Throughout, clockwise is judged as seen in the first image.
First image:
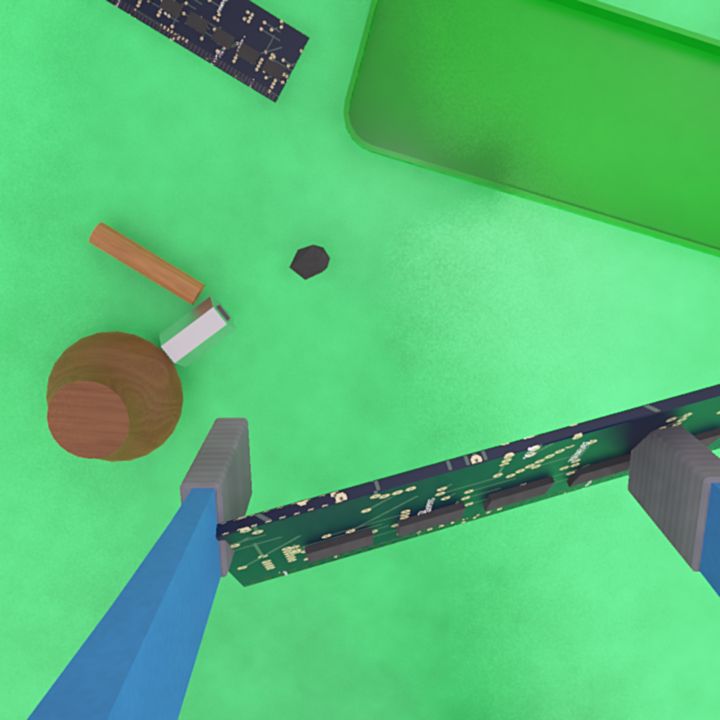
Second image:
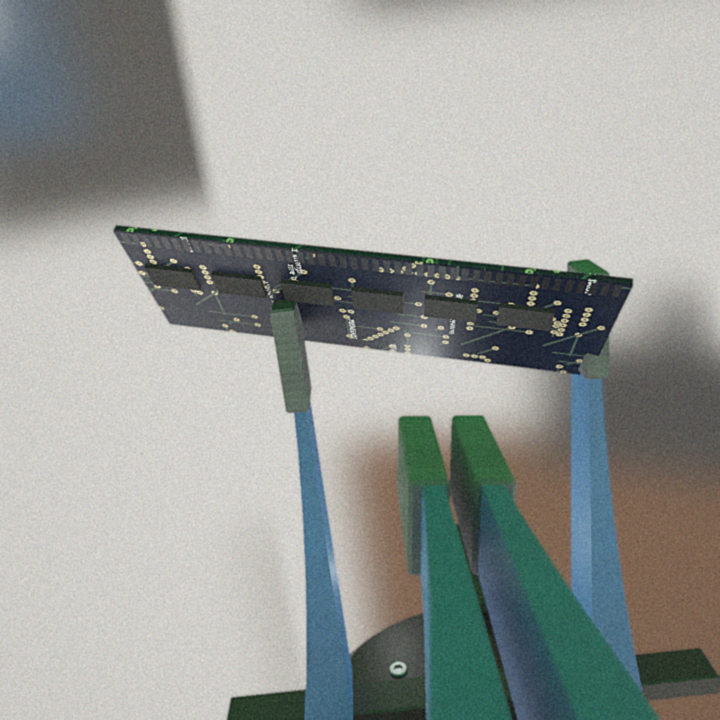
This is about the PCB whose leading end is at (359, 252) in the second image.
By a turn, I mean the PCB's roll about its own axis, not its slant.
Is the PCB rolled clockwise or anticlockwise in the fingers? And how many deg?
Anticlockwise, 15 deg
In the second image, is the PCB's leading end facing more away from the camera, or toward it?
Toward
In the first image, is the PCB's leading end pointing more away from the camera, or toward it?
Away
